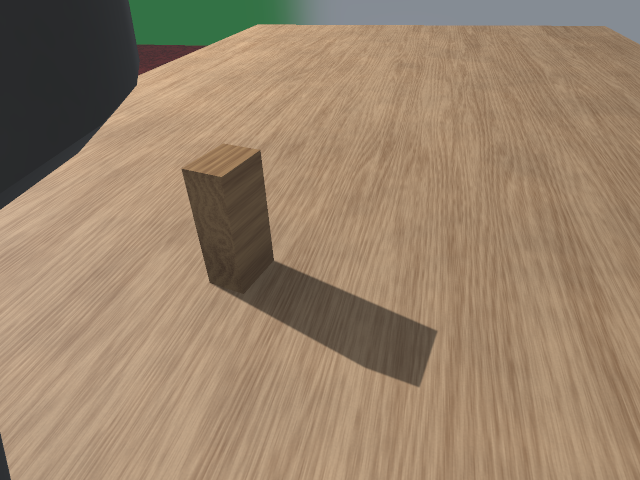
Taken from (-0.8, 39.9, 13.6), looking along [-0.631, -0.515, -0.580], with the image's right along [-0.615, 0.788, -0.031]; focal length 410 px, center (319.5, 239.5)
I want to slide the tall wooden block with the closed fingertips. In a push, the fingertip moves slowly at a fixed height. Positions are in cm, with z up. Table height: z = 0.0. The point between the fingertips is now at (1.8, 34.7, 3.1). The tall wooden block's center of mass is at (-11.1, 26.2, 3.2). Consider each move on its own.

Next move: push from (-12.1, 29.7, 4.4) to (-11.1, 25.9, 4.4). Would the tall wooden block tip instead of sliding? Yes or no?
Yes

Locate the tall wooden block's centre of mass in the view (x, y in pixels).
(233, 220)

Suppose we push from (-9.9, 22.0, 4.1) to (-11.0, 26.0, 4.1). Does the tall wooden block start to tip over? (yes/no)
yes
